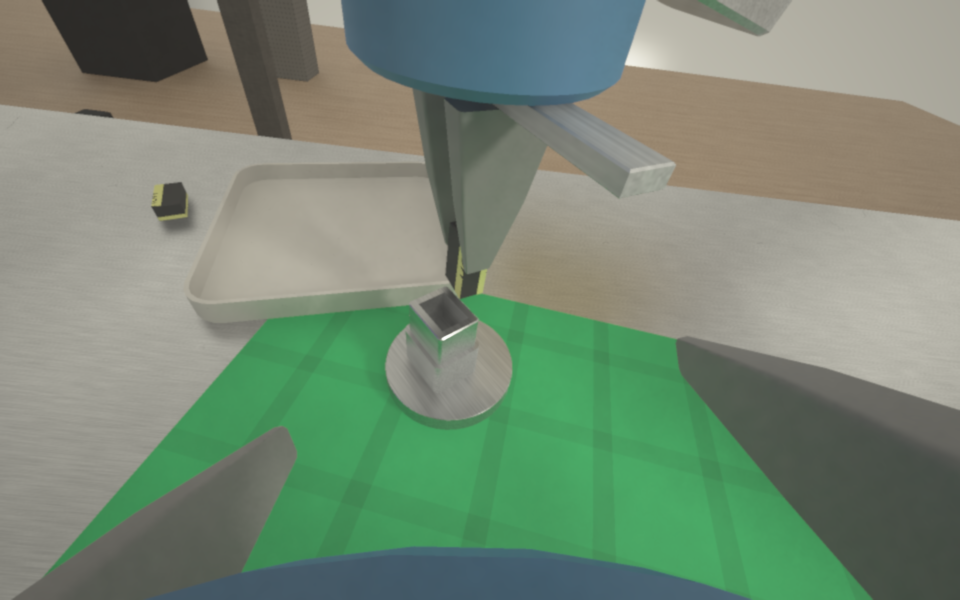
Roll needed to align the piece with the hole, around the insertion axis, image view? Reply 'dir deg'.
ccw 11.2
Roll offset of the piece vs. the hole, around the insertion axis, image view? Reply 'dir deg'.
cw 11.2
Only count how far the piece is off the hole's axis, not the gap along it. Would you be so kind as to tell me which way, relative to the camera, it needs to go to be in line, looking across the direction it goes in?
Toward the camera
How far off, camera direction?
15.9 mm too far from the camera.
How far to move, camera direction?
15.9 mm toward the camera.
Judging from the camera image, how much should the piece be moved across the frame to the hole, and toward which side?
8.0 mm toward the left
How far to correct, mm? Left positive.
8.0 mm
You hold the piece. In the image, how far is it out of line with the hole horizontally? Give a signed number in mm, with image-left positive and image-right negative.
-8.0 mm
